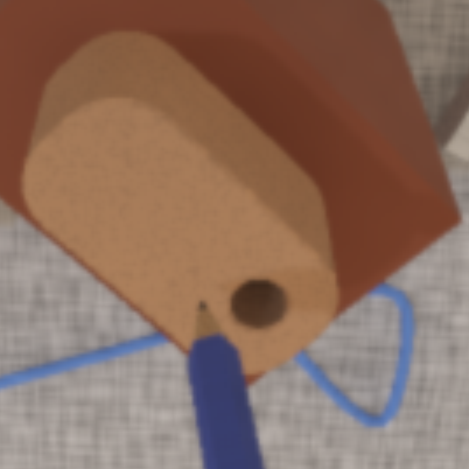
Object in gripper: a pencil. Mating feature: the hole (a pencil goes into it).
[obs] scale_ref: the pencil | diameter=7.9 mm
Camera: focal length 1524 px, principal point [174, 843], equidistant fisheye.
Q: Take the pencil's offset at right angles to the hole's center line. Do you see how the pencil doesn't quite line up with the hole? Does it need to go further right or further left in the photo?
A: It needs to go further right.
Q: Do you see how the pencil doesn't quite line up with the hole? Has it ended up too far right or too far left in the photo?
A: It's ended up too far left.
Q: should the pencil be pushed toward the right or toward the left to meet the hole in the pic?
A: toward the right
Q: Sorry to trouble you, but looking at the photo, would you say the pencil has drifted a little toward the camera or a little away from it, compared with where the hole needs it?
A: toward
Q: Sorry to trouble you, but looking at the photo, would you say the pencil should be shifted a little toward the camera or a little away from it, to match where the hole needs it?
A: away
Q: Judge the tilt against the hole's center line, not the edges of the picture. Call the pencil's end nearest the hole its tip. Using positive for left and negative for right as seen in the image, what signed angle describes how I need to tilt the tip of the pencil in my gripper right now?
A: -5°
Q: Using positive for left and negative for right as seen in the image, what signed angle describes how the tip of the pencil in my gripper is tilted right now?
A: 5°
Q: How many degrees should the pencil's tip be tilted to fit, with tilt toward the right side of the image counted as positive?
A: 5°
